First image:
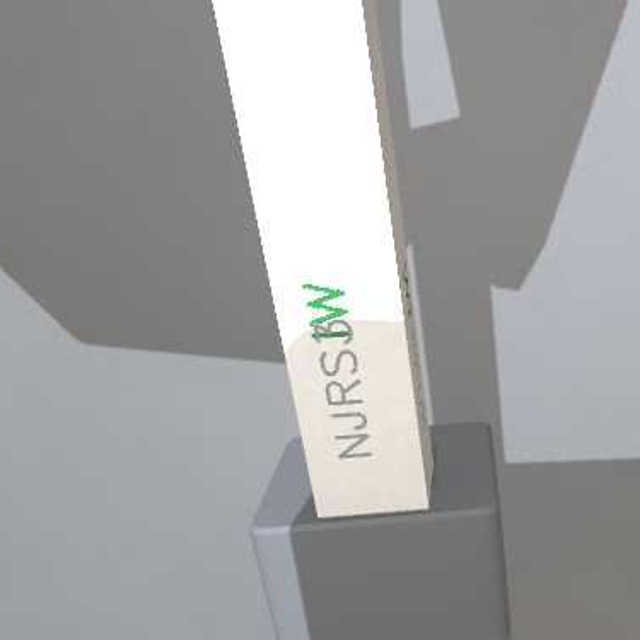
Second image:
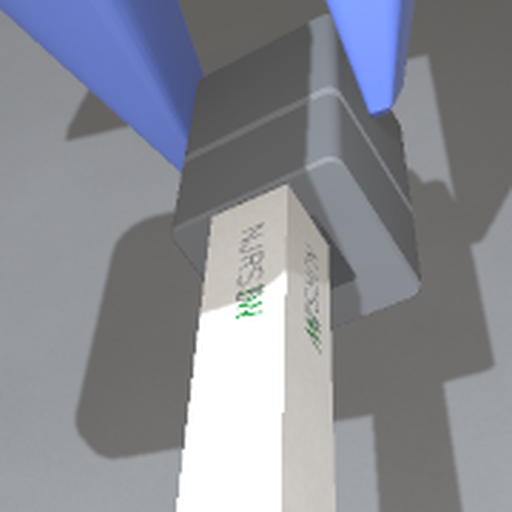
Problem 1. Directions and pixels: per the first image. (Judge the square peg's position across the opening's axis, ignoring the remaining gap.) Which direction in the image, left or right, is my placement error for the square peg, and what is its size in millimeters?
Left, 0.7 mm
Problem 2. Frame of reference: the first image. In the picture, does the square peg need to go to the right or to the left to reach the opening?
It needs to go to the right.
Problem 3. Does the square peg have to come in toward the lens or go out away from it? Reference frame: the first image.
out
